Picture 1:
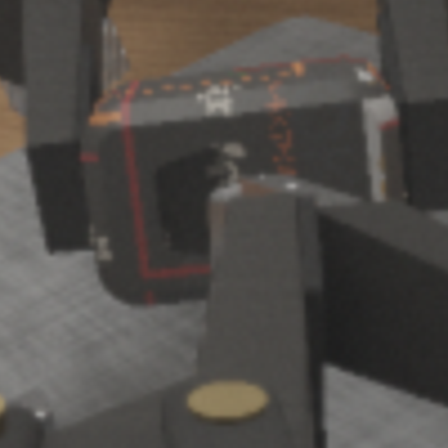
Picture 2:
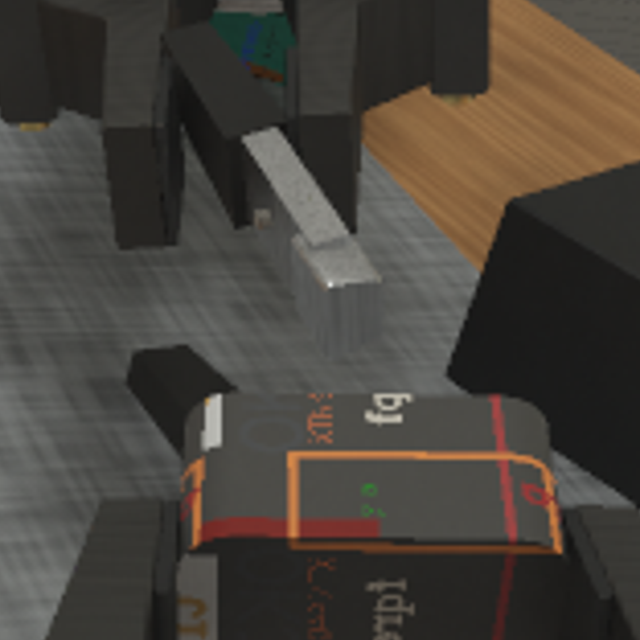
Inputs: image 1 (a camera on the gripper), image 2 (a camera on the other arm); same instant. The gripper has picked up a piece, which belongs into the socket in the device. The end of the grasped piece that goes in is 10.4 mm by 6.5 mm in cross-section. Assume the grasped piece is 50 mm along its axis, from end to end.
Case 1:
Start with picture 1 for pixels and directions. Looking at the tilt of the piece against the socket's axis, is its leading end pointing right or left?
Left
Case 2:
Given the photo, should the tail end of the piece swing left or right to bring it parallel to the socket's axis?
Left
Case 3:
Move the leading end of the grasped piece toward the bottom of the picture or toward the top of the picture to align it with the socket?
Down
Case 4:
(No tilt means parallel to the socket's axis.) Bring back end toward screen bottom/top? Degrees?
Toward screen bottom, 3°
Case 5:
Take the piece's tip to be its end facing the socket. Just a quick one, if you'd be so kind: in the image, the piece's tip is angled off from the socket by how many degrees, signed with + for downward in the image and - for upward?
+3°
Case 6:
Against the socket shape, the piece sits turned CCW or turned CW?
CW
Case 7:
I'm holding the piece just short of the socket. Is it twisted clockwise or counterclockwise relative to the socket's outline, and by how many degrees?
Clockwise, 6 degrees.
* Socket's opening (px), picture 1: [194, 204]
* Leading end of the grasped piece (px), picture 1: [241, 232]
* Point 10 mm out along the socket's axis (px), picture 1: [190, 225]
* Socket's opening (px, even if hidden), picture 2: [417, 467]
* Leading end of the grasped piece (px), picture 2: [355, 316]
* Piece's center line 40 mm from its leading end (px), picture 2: [216, 104]
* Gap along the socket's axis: 20.4 mm
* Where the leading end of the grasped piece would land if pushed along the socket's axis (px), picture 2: [362, 459]
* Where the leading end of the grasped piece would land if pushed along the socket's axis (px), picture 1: [244, 189]
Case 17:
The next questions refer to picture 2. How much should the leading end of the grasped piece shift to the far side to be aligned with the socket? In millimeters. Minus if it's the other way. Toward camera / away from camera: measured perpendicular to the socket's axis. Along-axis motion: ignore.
1.6
